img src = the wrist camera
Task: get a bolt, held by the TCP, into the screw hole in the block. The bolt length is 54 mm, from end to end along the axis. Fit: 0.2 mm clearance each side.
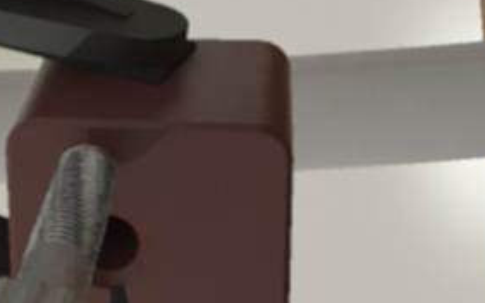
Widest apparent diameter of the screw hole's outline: 64 px
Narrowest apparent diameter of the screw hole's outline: 56 px
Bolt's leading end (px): (87, 172)
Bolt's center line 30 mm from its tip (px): (52, 285)
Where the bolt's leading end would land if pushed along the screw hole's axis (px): (91, 160)

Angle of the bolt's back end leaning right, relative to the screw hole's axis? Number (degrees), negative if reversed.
0
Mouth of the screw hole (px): (106, 249)

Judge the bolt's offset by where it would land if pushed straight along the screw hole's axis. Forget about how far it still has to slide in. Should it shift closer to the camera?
No

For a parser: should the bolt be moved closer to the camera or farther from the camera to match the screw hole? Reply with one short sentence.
It should be moved farther from the camera.
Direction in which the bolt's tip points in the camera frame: [0.20, -0.33, 0.92]

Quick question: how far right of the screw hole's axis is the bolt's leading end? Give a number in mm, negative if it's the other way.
-5

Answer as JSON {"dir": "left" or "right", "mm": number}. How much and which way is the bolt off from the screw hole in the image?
{"dir": "left", "mm": 5}
